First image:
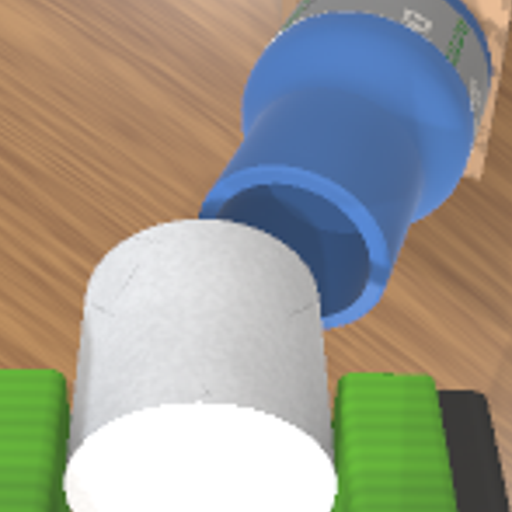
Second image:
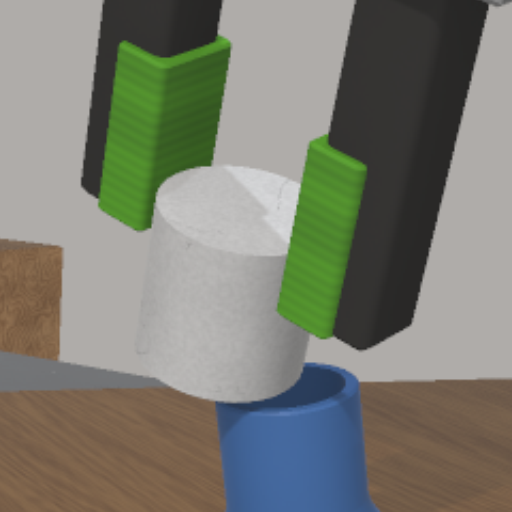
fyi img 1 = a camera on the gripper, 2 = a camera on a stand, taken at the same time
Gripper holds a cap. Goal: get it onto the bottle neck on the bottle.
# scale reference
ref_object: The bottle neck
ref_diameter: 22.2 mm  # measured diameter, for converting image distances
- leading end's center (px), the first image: [202, 308]
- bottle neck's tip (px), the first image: [290, 253]
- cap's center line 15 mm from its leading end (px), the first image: [201, 410]
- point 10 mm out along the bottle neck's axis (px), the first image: [261, 309]
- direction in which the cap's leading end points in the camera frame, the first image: [0.03, -0.78, 0.63]
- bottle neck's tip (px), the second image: [286, 386]
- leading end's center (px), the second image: [218, 353]
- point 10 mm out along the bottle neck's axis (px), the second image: [280, 324]
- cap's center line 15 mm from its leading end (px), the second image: [233, 270]
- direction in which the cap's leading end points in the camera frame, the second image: [-0.14, 0.84, 0.53]
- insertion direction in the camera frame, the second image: [0.11, 0.95, 0.30]
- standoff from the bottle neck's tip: 6.1 mm
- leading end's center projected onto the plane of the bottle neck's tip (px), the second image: [223, 390]
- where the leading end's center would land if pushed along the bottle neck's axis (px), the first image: [221, 276]
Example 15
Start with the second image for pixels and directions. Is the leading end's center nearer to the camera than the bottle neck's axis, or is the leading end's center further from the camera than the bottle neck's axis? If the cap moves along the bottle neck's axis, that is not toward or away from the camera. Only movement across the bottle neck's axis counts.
further
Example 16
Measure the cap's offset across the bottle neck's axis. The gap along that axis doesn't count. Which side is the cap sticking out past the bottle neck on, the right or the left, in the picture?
left
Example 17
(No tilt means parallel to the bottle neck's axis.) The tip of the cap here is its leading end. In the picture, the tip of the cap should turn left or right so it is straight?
right
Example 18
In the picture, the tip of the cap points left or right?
left
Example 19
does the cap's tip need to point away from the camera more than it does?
no
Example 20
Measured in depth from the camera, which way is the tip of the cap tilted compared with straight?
Away from the camera
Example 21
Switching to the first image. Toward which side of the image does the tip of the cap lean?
Left
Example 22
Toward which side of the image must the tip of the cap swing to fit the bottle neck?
Right
